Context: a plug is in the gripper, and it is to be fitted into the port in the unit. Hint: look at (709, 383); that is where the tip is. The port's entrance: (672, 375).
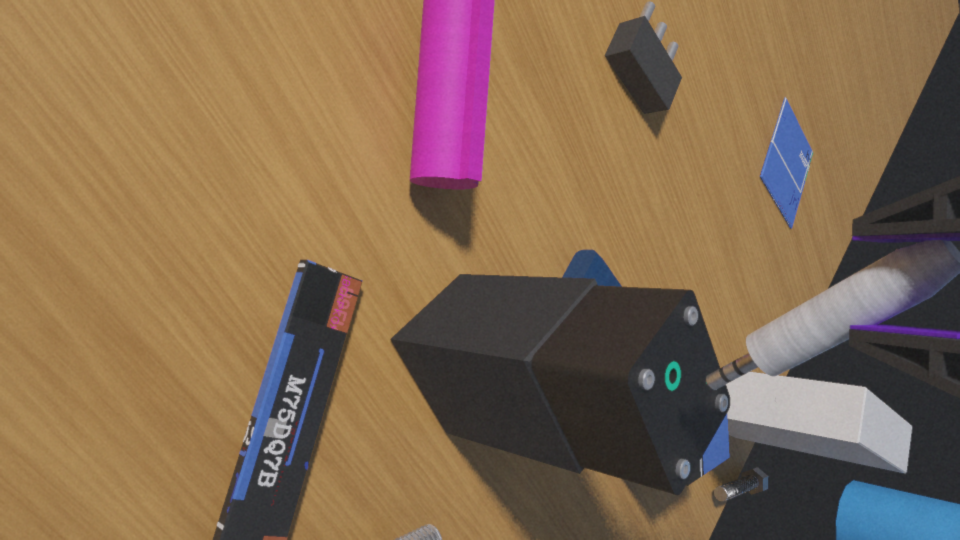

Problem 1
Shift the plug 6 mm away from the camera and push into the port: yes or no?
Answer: No. Tilt the plug's rear end 32.1 degrees down in the image and 8.9 degrees away from the camera, pivoting on its tip. Then make that move, and guide it straight in.
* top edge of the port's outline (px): (673, 368)
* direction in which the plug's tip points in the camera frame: [-0.56, 0.53, 0.64]

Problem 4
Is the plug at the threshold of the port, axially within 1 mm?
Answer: no
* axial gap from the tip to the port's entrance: 13 mm
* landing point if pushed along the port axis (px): (658, 375)
